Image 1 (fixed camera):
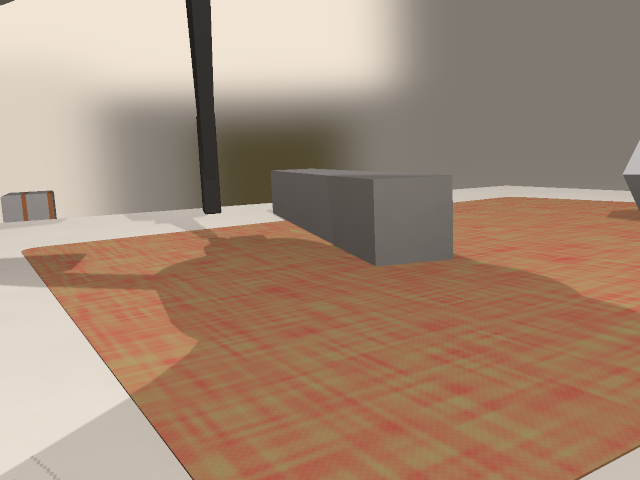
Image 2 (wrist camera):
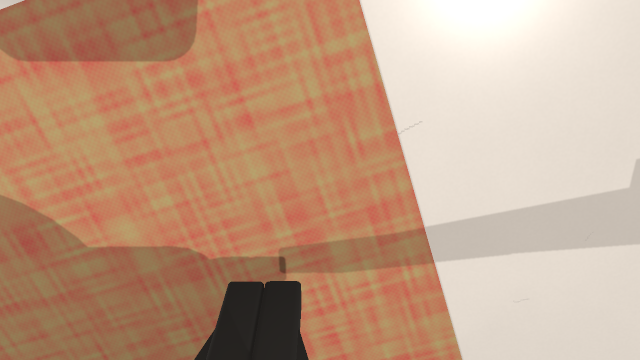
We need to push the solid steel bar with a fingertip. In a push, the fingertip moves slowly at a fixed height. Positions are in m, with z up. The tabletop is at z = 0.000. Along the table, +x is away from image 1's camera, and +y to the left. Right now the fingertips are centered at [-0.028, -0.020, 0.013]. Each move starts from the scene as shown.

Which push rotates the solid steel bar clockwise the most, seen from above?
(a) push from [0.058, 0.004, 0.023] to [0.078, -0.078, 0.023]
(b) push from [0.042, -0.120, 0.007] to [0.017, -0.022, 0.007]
(a)

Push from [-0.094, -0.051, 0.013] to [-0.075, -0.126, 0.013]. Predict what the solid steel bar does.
It slides, and turns counterclockwise by about 25° (seen from above).

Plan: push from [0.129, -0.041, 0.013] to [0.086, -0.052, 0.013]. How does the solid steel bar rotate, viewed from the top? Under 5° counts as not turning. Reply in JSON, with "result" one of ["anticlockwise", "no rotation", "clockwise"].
{"result": "no rotation"}

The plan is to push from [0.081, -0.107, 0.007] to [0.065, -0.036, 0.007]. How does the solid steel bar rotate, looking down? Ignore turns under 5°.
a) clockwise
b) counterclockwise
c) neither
b

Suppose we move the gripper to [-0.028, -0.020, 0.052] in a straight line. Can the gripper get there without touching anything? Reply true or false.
true

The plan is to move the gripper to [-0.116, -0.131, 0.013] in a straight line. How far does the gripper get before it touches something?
About 0.070 m
